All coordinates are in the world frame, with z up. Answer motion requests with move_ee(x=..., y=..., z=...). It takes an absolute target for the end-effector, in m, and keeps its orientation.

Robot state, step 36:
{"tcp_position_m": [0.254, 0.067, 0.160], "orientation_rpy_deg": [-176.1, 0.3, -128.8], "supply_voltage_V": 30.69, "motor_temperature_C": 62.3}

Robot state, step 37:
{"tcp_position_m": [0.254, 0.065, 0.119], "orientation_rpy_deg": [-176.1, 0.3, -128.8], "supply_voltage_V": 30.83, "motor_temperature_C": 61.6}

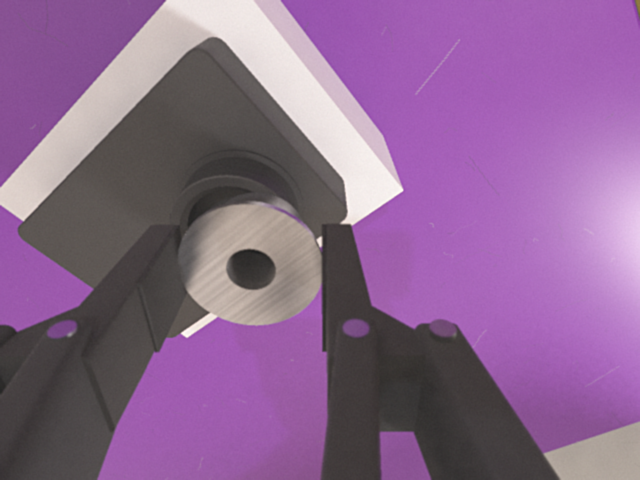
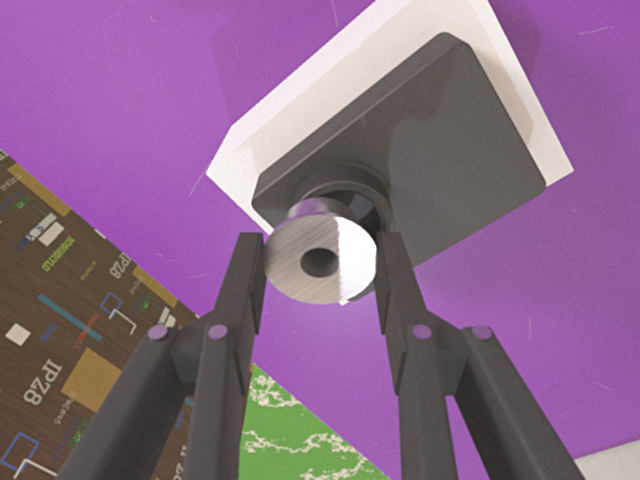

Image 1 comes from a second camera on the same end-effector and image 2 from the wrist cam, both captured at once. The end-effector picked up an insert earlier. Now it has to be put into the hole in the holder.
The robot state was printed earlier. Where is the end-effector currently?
[0.254, 0.065, 0.119]
